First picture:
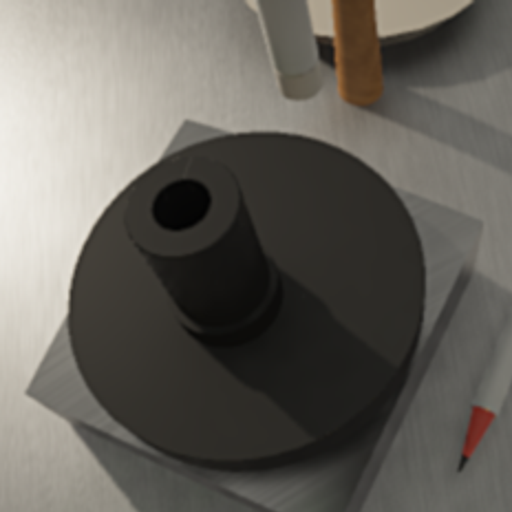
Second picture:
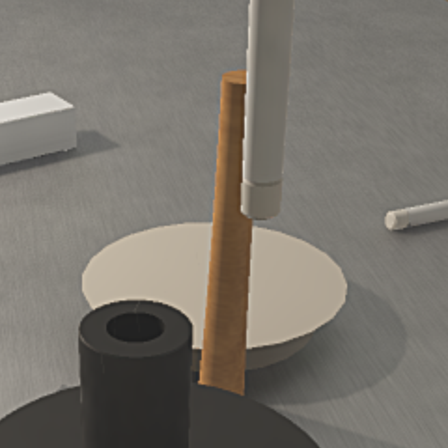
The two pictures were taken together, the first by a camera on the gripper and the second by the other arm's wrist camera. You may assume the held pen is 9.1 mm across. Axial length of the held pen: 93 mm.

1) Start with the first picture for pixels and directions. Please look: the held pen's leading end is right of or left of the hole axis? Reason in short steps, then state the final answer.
Leading end at (301, 87), hole at (181, 204)
Gap along the axis ≈ 21.5 mm
Pushed straight in, it lands at (312, 145)
Its miss has a component of 143.9 px right
Scale that way ≈ 4.49 px/mm
Offset = 143.9 / 4.49 = 32.0 mm
Final answer: Right
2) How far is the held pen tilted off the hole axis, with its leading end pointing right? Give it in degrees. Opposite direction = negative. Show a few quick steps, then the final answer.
Leading end at (301, 87)
20 mm back along its center line: (286, 21)
If it were straight, that would be at (289, 22)
The difference has a component of 2.4 px left
At about 5.51 px/mm, that's 2.4 / 5.51 = 0.4 mm
Its top leans asin(0.4 / 20) = 1° that way, so its leading end points right
Final answer: +1
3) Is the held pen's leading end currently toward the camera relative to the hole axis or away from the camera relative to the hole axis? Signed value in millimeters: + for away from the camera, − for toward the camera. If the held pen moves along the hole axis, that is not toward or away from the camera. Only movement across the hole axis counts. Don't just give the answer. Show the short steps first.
The first picture: leading end at (301, 87), hole at (181, 204)
The second picture: leading end at (260, 213), hole at (135, 327)
Let g be the gap along the axis, d the offset away from the first picture's camera, and s the offset to the right in the first picture
s ≈ 32.1 mm
In the first picture it looks 11.3 mm out along the axis: 0.57 g + 0.81 d - 0.13 s = 11.3
In the second picture it looks 25.9 mm out along the axis: 0.86 g + 0.48 d + 0.17 s = 25.9
Solving: g = 21.6 mm, d = 3.9 mm
Final answer: +3.9
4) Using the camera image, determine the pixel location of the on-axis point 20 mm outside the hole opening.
(156, 156)
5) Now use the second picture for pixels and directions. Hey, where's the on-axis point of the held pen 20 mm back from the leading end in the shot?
(265, 127)
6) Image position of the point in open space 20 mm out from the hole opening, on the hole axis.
(135, 249)
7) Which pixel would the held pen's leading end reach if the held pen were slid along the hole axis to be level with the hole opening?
(253, 296)
